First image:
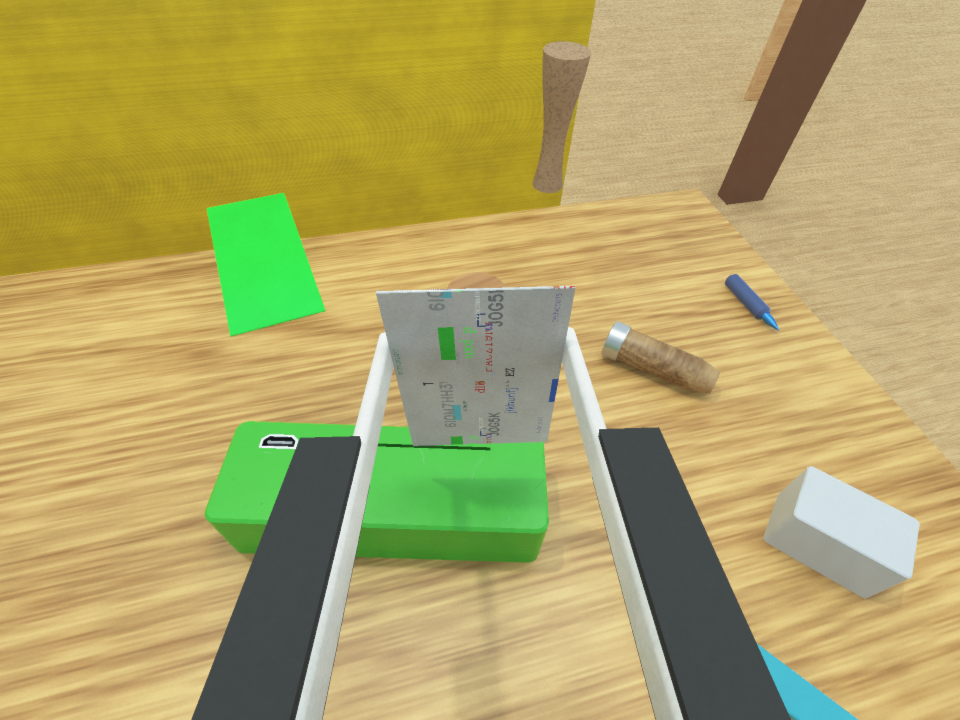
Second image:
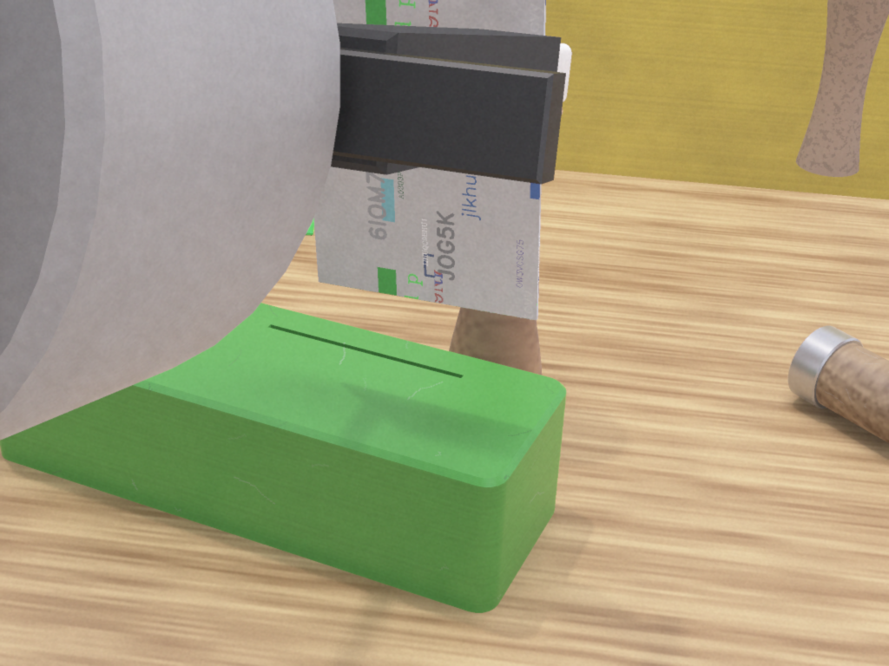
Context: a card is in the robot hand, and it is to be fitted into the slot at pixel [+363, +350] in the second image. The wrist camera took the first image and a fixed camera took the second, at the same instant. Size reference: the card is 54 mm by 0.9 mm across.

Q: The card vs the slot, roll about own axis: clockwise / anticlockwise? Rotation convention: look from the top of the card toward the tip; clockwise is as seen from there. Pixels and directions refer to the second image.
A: Anticlockwise

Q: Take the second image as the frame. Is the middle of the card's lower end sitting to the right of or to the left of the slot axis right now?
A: Right

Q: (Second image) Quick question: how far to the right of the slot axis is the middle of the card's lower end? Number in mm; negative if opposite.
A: +14.7

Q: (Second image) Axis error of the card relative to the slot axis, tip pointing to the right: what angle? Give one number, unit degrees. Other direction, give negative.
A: +3

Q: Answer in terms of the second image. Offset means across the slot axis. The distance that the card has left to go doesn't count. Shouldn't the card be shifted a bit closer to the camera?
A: No

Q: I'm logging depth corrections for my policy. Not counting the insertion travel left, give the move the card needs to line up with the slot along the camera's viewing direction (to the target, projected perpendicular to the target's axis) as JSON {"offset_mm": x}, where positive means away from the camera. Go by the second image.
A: {"offset_mm": 20.7}
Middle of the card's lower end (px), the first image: [480, 443]
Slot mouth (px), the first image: [430, 446]
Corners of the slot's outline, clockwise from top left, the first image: [372, 443], [488, 447], [488, 450], [372, 446]
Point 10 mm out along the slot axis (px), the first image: [429, 435]
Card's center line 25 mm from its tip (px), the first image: [479, 409]
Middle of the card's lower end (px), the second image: [425, 300]
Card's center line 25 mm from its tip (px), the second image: [422, 201]
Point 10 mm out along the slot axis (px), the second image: [363, 316]
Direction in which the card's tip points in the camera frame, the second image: [0.01, 0.86, 0.51]
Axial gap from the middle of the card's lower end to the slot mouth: 26.2 mm
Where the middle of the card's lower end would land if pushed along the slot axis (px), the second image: [421, 396]
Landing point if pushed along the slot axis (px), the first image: [478, 473]
